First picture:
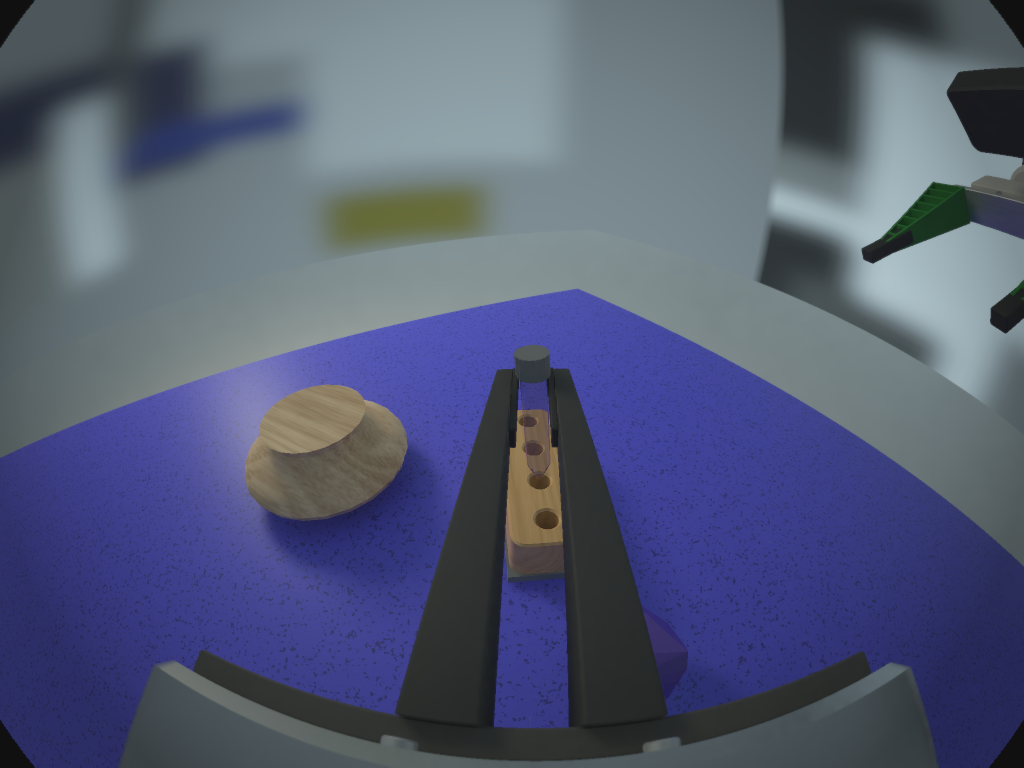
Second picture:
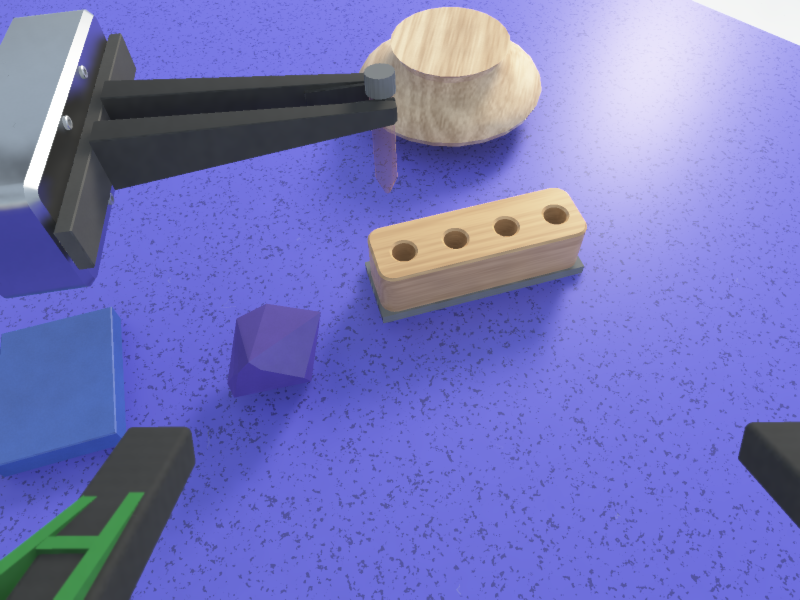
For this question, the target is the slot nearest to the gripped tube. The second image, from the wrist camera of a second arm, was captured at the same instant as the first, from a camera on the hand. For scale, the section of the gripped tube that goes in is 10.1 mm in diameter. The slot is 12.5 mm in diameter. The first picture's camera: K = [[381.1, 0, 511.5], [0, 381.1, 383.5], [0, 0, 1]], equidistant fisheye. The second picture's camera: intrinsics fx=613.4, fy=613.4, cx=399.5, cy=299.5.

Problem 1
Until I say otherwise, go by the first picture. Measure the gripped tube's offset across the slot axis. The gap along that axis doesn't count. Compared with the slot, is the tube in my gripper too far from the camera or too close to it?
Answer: It's too close to the camera.
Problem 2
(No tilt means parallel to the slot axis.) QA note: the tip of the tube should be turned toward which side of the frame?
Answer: Left
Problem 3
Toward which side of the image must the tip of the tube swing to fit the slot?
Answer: Left
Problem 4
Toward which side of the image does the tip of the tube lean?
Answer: Right
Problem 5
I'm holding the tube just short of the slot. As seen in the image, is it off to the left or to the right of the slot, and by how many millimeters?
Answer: To the left, 6.2 mm
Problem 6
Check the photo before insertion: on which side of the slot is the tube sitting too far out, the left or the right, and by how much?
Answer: The left, 6.2 mm
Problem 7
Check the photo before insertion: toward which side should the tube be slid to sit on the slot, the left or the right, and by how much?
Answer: The right, 6.2 mm
